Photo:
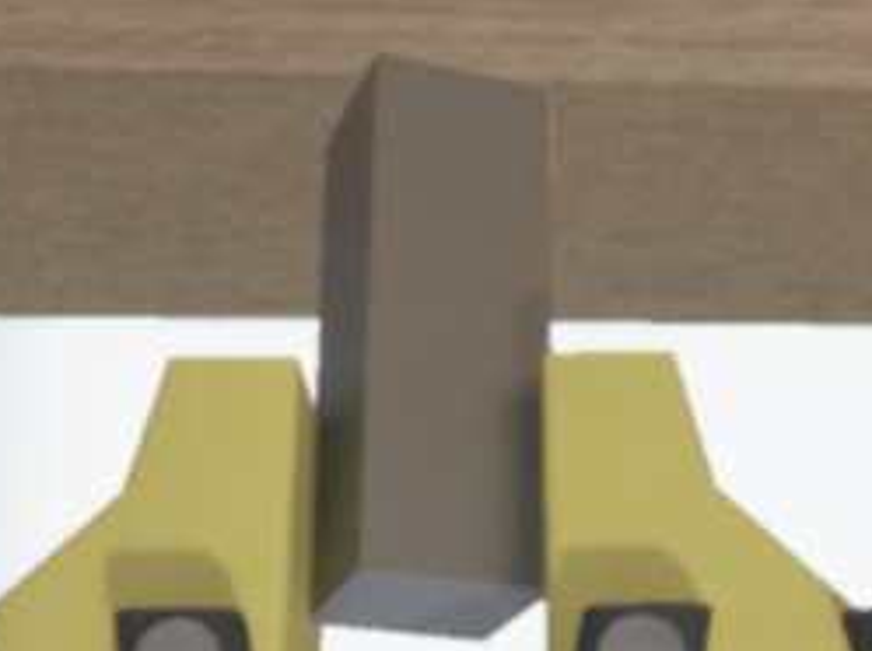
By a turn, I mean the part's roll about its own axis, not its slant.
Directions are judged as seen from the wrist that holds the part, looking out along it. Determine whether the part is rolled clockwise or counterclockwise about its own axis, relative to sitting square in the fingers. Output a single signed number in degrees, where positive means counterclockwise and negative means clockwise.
-23

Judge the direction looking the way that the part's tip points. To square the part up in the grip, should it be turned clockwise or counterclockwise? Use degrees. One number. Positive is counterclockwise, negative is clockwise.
23

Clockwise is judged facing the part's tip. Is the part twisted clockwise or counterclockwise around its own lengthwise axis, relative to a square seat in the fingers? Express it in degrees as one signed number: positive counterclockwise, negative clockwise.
23

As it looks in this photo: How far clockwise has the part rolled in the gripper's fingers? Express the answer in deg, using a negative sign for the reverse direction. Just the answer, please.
23

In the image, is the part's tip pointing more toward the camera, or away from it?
Away
